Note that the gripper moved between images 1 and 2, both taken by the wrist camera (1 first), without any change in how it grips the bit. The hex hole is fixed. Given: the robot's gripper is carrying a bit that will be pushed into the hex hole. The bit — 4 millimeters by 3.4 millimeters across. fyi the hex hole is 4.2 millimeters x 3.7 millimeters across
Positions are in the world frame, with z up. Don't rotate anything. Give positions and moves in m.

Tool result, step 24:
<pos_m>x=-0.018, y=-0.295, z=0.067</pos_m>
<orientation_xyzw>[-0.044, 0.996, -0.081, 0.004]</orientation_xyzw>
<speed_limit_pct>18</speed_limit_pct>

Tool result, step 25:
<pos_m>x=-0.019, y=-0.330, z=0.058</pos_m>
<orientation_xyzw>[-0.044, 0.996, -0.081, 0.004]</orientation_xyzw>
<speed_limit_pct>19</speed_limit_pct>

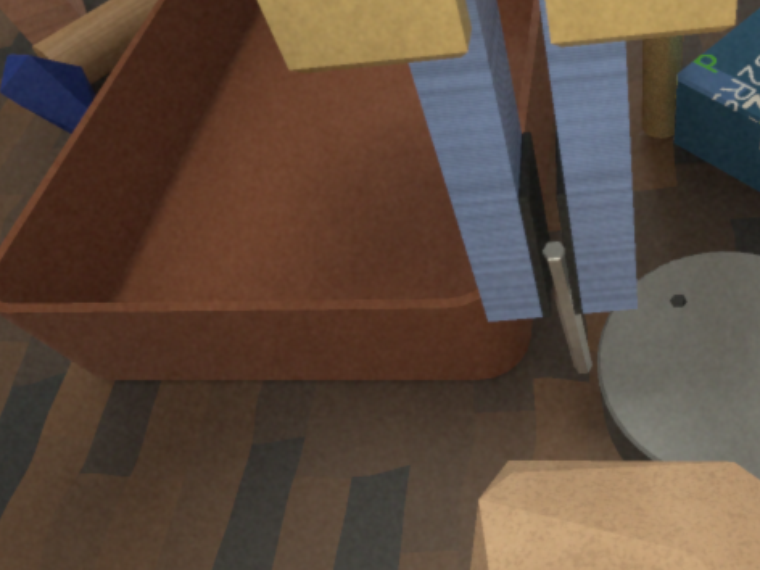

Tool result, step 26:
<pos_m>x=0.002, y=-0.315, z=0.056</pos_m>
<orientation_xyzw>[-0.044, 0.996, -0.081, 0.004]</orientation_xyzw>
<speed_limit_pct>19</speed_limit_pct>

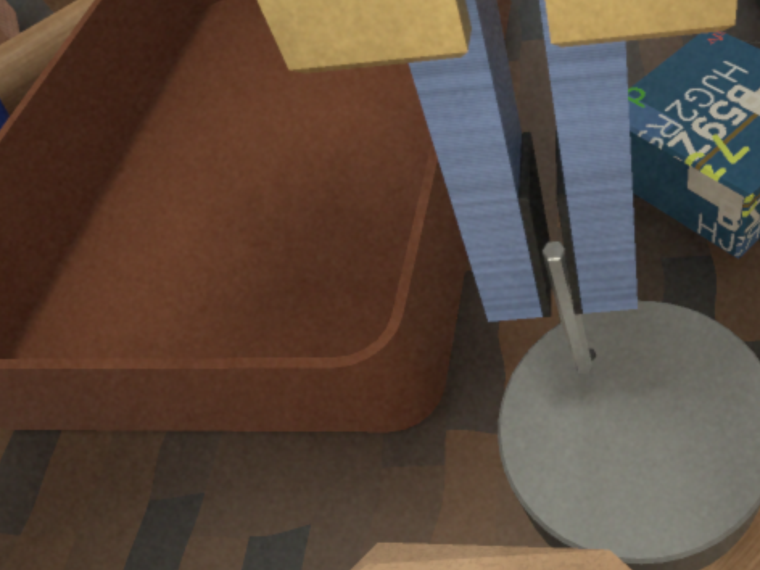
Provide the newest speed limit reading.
19%
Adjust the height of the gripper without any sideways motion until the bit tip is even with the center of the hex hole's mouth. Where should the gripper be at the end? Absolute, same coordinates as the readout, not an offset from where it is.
x=0.002, y=-0.315, z=0.054
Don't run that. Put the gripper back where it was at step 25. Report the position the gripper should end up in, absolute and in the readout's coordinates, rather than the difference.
x=-0.019, y=-0.330, z=0.058
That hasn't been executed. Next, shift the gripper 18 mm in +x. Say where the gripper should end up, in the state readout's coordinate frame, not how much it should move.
x=0.020, y=-0.315, z=0.056
